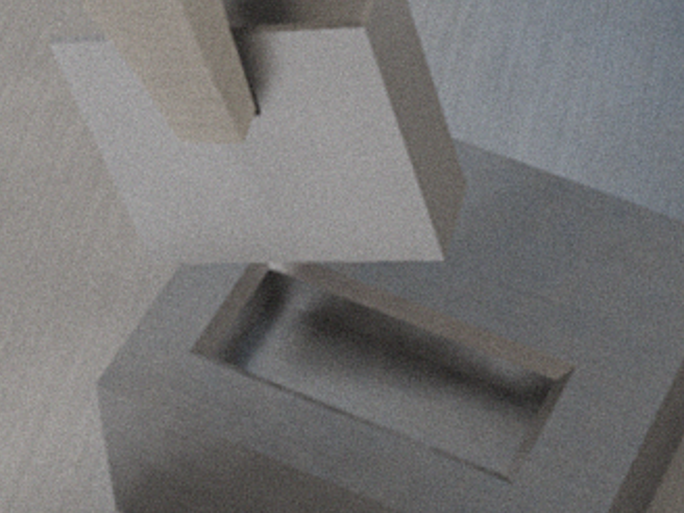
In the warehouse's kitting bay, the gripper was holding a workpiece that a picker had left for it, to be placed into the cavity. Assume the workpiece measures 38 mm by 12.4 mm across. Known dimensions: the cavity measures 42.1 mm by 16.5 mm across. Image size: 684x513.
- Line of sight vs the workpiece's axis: 50°

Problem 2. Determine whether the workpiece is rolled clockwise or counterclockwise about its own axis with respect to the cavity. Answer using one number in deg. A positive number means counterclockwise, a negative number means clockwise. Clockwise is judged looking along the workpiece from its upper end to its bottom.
12

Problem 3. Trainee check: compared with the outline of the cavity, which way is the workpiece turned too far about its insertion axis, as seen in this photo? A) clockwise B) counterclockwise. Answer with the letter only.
B
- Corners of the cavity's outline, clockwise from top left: (269, 258), (556, 371), (504, 466), (209, 347)

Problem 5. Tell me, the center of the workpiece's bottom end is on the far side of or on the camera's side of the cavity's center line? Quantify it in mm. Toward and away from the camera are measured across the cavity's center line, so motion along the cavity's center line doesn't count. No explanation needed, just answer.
2.3 mm to the far side
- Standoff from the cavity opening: 23.7 mm

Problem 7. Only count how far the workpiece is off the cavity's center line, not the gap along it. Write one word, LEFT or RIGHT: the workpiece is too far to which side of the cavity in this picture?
LEFT

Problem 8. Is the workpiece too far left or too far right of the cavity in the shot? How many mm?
Left, 9.0 mm
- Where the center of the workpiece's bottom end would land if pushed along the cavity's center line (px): (313, 345)
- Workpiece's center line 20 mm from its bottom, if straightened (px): (306, 117)

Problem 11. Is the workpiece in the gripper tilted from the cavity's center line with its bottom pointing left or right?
Right

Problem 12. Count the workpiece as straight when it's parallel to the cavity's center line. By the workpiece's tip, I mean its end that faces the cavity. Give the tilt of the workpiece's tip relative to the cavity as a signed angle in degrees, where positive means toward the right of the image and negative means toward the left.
+15°

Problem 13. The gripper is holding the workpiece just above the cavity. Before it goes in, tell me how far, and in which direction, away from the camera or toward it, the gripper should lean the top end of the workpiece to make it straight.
8 degrees, toward the camera

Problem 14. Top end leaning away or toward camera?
away
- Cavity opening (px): (382, 359)
